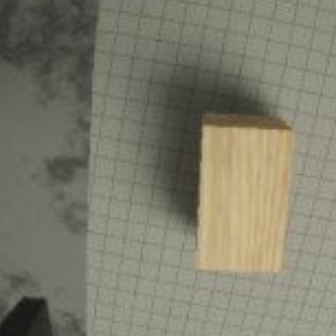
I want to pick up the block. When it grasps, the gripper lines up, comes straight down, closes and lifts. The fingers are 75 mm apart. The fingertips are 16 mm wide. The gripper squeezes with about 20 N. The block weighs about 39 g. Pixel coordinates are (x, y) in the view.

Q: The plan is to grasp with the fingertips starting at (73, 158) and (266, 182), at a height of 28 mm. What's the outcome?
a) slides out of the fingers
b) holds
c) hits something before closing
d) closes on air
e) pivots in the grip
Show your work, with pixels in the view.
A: Way in: a finger hits the block at (273, 167).
Answer: c
